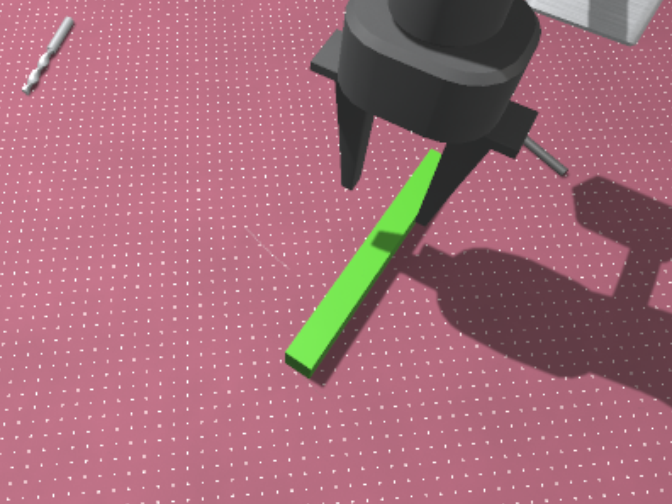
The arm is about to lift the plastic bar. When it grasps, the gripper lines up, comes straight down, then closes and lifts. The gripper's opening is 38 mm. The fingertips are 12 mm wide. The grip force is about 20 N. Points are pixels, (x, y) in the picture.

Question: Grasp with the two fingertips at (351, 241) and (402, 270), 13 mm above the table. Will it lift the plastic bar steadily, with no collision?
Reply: Yes
